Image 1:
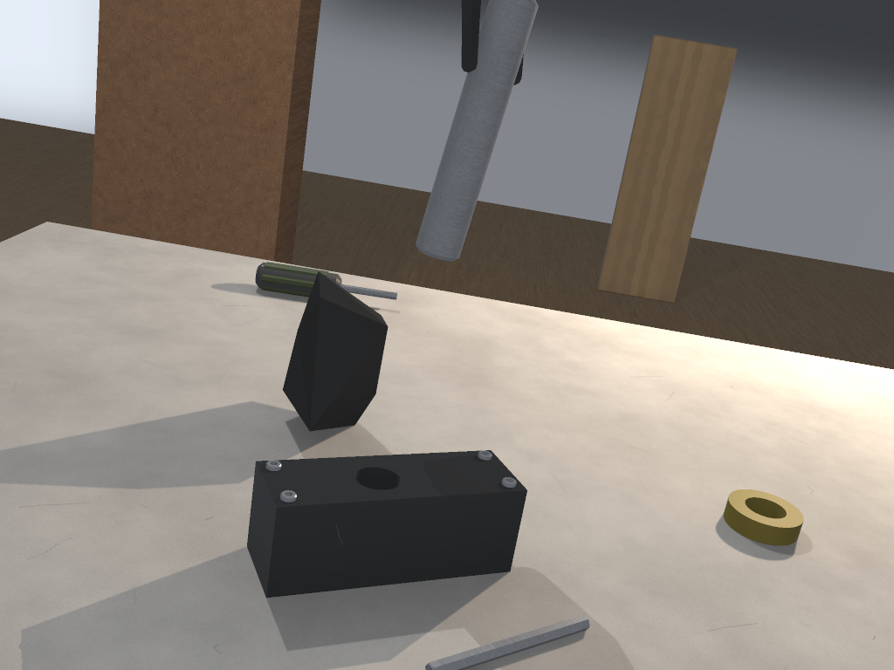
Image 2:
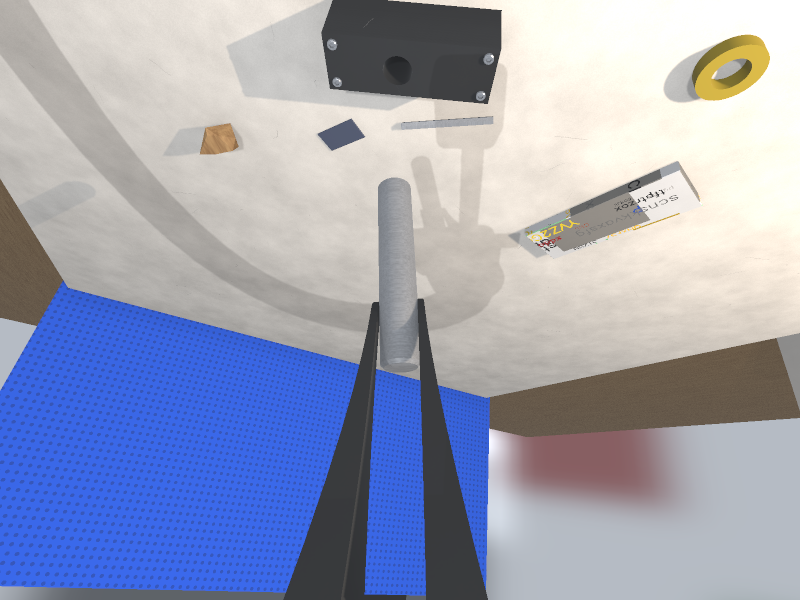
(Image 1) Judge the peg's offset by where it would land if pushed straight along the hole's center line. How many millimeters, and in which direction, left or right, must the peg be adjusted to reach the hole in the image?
8.4 mm, left
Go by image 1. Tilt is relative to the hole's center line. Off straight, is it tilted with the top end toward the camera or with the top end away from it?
Top away
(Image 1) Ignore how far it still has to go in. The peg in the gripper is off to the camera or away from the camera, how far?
Away from the camera, 4.1 mm.
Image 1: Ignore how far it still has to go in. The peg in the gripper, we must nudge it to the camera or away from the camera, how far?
To the camera, 4.1 mm.
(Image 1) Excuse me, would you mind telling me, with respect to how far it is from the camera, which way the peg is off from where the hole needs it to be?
Too far from the camera
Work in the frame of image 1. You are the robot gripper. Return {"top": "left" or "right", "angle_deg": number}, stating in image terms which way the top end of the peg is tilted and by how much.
{"top": "right", "angle_deg": 8}
